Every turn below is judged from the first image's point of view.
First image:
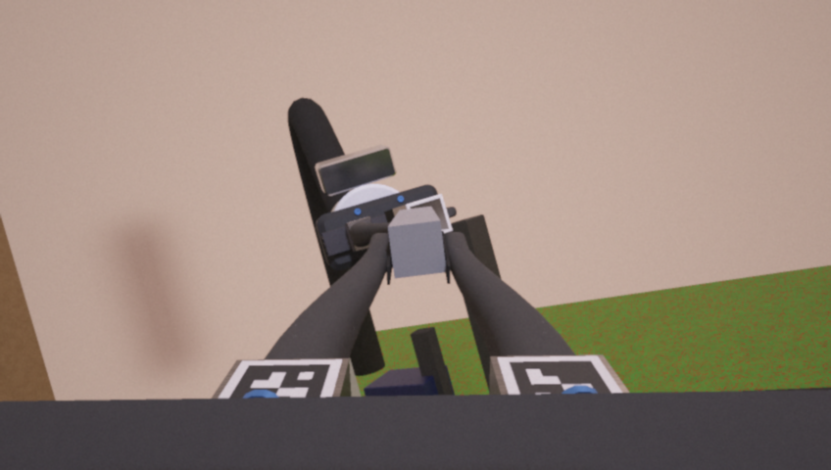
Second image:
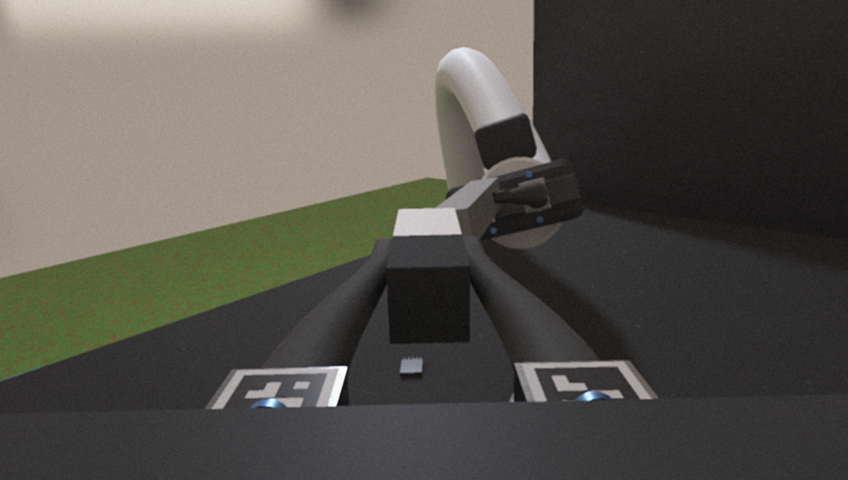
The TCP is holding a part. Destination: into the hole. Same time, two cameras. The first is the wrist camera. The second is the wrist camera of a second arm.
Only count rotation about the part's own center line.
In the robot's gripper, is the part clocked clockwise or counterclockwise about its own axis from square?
counterclockwise

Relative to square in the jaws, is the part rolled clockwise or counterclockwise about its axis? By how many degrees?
6 degrees counterclockwise
